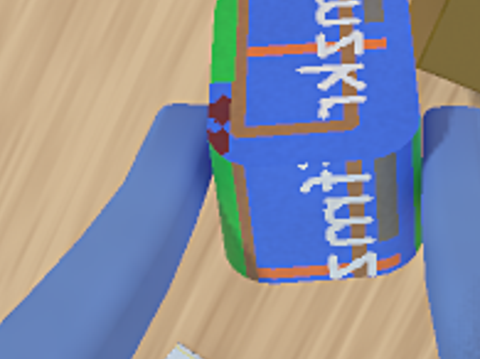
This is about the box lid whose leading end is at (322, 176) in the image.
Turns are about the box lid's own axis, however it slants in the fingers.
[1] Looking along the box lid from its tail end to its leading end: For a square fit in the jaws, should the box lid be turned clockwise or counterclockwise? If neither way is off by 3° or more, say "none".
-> clockwise
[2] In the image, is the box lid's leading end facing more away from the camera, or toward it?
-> away
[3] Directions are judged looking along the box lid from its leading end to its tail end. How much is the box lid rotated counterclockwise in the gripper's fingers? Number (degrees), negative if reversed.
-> -4.8
